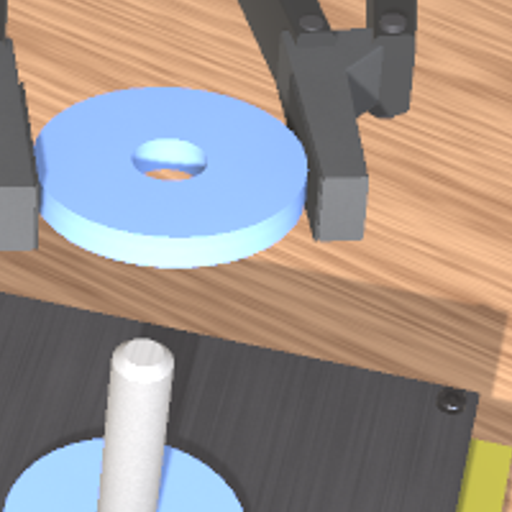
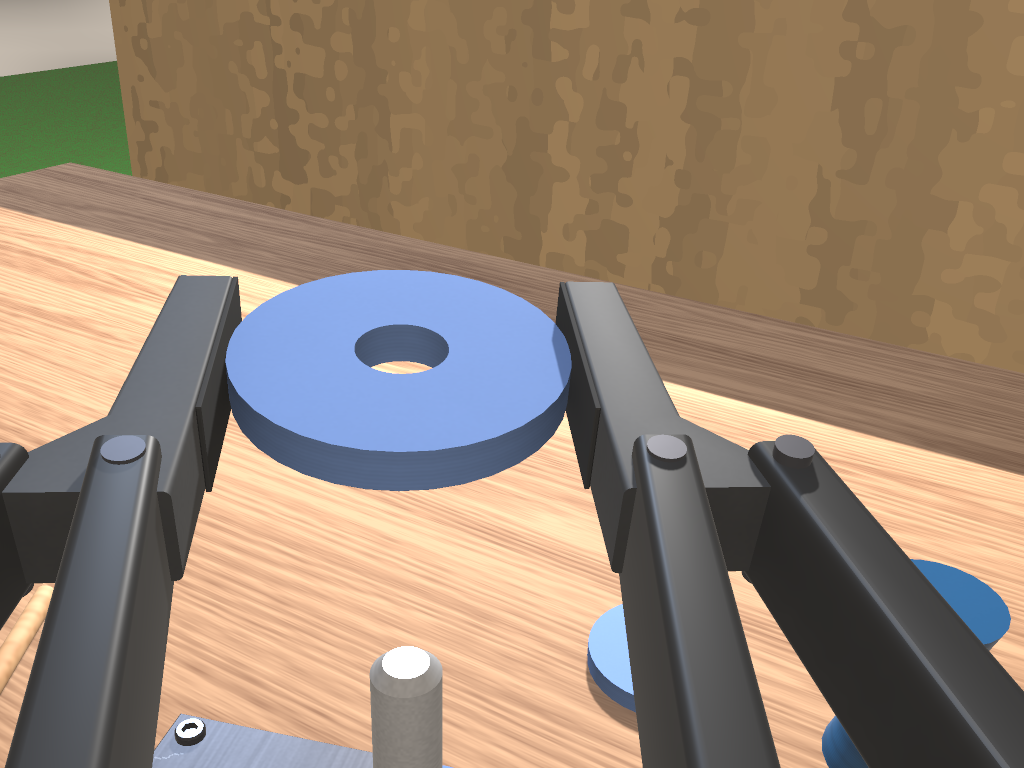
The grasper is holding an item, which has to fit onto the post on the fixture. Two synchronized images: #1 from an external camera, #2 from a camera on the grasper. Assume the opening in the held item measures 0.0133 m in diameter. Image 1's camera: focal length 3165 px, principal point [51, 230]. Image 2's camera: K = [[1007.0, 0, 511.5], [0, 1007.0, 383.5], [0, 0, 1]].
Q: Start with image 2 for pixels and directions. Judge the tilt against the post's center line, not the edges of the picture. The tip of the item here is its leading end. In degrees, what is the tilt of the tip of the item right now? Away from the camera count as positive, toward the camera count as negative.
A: +8°
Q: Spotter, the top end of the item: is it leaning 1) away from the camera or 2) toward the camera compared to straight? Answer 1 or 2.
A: 2
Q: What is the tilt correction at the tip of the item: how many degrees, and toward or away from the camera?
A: 8° toward the camera
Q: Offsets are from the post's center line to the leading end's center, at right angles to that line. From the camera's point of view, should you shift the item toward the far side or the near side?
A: The near side
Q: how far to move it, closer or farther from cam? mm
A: closer, 6.3 mm
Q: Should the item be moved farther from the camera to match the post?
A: No
